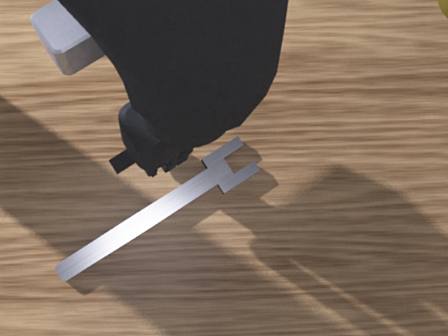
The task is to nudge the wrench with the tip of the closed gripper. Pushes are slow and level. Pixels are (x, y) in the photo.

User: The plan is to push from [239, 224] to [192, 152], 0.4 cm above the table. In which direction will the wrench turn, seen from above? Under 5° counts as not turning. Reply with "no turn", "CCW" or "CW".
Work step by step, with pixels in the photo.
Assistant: In the photo, it goes mostly up.
The center of mass is at [163, 208].
The push's line passes right of the center of mass.
Pushing up, right of the center of mass, turns it counterclockwise.
Answer: CCW
